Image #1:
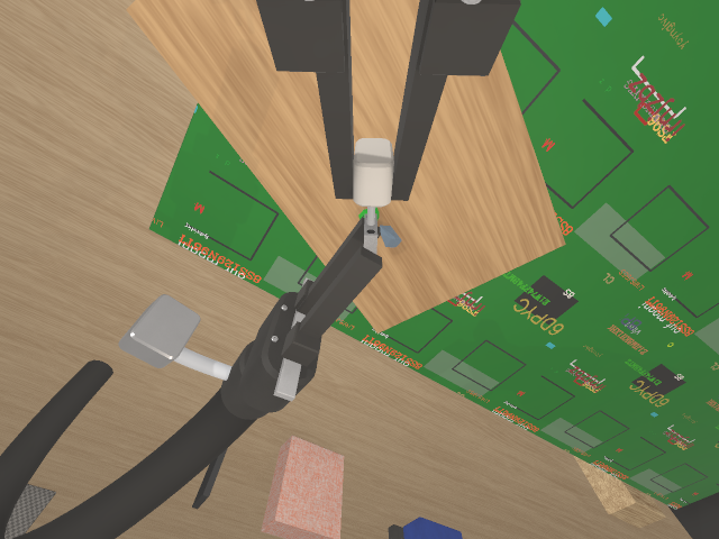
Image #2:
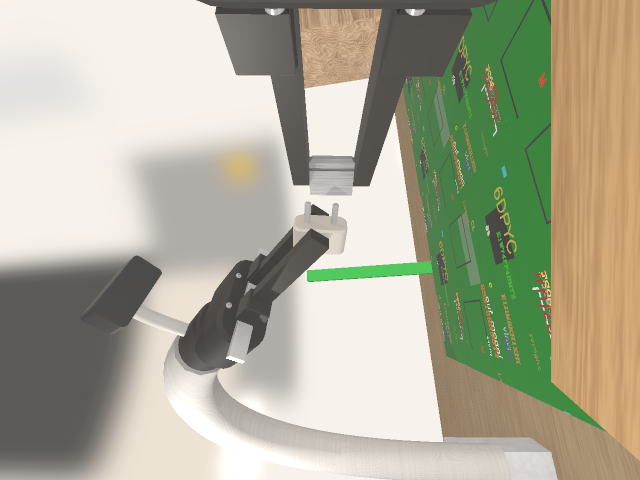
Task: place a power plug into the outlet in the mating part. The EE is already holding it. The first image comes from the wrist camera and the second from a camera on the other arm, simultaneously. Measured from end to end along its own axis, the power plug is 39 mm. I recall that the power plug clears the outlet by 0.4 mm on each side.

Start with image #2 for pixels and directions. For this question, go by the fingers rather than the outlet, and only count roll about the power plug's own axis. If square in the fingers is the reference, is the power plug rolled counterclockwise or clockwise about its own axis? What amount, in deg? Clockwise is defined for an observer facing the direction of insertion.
1° clockwise
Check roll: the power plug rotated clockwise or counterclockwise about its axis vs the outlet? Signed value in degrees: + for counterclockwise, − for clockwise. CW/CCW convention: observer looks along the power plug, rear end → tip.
-1
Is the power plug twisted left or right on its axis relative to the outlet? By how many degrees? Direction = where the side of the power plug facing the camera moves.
1° right
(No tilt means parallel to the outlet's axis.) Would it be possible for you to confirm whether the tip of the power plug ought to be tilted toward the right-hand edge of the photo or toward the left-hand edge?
It ought to be tilted toward the left-hand edge.
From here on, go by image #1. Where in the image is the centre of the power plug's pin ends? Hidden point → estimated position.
[370, 215]
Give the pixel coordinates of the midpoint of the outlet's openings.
[370, 223]
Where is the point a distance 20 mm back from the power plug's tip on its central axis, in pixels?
[372, 184]
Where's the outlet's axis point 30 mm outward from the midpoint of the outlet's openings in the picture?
[372, 177]
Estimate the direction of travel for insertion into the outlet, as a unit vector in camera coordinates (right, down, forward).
[-0.02, 0.79, 0.61]
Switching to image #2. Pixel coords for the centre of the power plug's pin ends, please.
[321, 203]
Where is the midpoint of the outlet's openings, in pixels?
[330, 192]
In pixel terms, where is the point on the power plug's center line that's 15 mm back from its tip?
[320, 221]
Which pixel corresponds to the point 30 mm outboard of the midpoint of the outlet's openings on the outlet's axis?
[329, 227]
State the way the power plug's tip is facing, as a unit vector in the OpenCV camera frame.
[0.06, -0.76, -0.65]
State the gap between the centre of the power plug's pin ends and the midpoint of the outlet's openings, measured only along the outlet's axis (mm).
8.8
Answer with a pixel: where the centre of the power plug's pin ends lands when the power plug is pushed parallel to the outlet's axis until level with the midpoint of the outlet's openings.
[322, 192]
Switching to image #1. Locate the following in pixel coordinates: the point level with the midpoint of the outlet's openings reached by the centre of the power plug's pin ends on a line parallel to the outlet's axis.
[370, 228]
